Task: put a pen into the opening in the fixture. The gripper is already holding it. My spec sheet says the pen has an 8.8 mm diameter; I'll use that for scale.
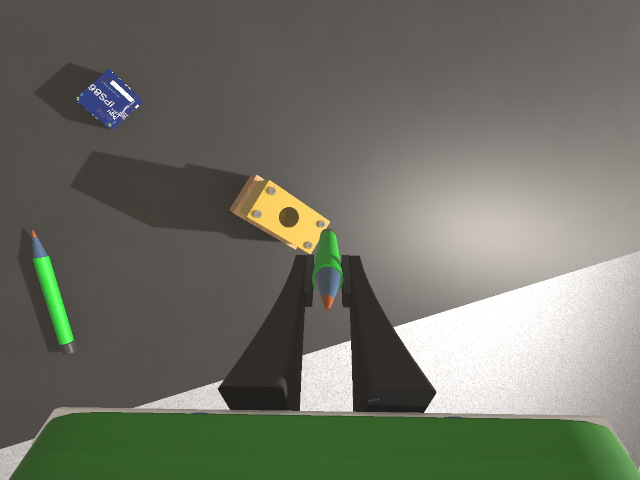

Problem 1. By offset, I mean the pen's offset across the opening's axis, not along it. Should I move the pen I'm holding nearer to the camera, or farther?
I should move it nearer.
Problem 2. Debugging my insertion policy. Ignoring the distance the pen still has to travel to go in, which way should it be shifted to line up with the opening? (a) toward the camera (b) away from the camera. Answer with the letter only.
a
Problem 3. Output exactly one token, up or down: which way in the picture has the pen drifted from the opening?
down
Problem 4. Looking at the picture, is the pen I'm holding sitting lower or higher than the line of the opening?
lower
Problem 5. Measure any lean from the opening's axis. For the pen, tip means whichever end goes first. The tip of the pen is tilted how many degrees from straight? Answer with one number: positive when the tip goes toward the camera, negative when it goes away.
-23°
